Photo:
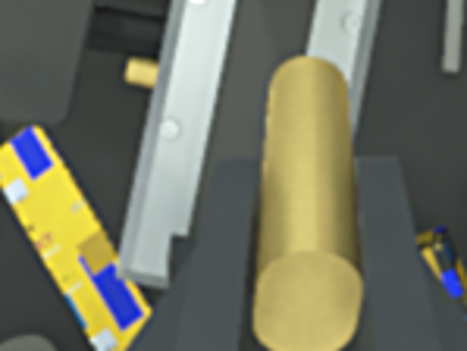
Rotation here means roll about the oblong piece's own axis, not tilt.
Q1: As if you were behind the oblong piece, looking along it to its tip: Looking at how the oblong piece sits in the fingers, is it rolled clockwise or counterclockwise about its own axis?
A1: Clockwise
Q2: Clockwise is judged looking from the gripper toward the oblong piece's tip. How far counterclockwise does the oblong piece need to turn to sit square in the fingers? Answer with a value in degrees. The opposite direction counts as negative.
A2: 7.0
